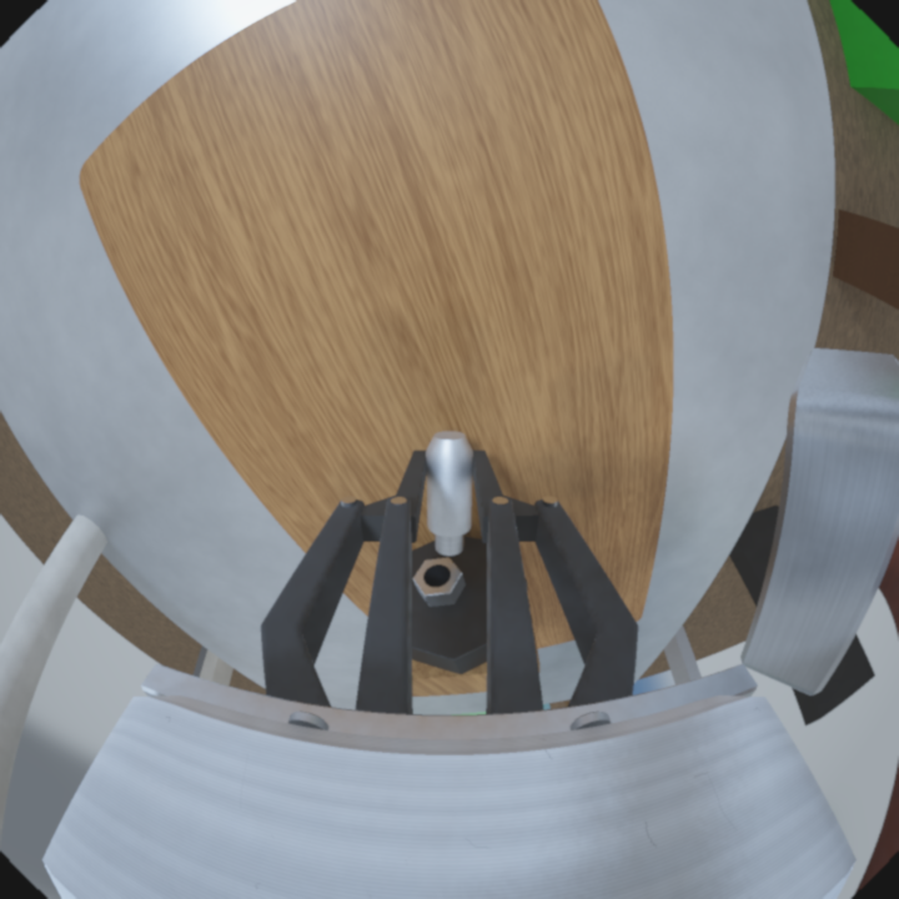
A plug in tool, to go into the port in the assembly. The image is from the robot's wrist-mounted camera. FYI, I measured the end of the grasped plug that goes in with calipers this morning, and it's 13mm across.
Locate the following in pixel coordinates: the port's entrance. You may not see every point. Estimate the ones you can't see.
(437, 575)

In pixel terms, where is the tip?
(449, 550)

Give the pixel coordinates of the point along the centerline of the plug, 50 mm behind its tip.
(449, 449)

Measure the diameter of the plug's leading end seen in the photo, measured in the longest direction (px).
19 px

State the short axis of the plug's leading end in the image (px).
11 px

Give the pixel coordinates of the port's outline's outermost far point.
(433, 565)

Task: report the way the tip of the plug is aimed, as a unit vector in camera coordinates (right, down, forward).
[0.00, 0.95, 0.33]

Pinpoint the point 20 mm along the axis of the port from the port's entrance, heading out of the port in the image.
(428, 551)

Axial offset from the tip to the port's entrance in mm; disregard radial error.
12.1 mm

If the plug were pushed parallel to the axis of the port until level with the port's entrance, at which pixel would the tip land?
(453, 565)

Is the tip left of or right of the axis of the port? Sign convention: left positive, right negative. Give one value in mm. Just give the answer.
-9.4

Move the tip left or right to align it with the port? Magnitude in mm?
Left, 9.4 mm

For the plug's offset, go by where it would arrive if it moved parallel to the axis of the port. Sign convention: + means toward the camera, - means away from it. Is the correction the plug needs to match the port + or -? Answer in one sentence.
The correction is +.

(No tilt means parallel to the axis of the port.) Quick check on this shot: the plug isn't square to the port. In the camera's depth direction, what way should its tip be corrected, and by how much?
Away from the camera, 16°
